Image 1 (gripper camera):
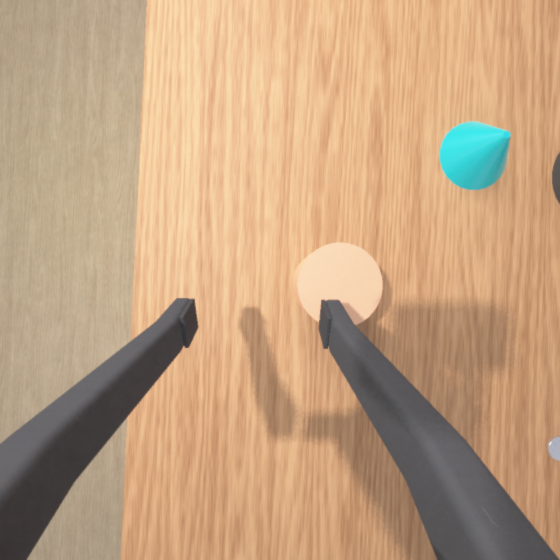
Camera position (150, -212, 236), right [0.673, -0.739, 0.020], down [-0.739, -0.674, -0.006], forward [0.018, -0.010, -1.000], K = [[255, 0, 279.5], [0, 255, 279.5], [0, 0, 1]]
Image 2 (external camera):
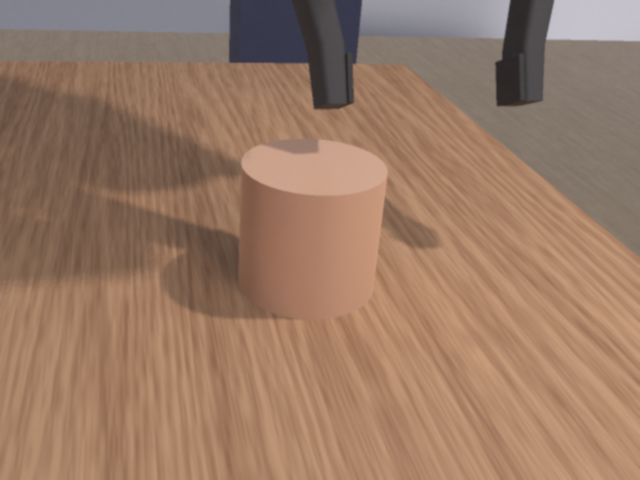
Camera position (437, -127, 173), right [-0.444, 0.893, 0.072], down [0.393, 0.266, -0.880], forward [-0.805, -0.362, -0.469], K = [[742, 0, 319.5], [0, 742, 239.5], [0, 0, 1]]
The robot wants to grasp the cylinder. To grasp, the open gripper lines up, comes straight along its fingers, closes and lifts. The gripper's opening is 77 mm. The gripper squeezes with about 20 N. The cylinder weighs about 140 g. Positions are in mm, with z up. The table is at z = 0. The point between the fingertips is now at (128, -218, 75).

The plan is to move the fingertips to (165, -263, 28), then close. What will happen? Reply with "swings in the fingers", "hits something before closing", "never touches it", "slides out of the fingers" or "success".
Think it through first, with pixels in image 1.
Open fingertips: (285, 309) and (379, 310)
Their height above the table: 28 mm
Way in: clear.
The fingers overlap it by 29 mm from their tips.
Width at the pads: 54 mm
Once gripped, the pads press on it about 25° from head-on.
Weight: about 140 g
Center of mass: (331, 284)
The pads can hold that.
Answer: success
